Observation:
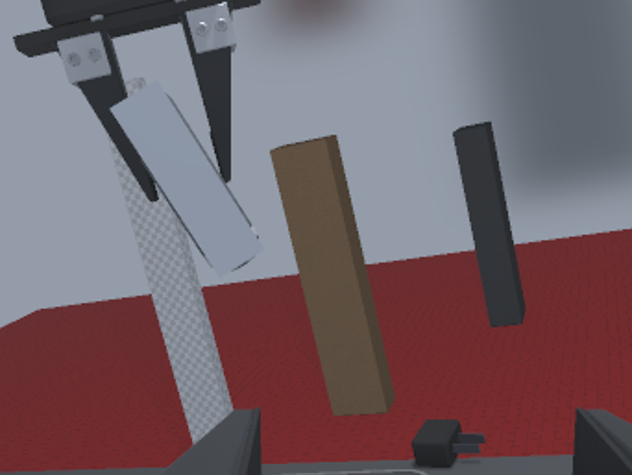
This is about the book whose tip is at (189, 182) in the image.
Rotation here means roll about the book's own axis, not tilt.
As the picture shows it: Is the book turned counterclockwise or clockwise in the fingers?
counterclockwise

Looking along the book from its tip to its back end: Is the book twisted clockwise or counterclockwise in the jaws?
counterclockwise

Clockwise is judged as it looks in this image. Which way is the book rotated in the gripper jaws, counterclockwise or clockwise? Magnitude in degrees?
counterclockwise, 17 degrees
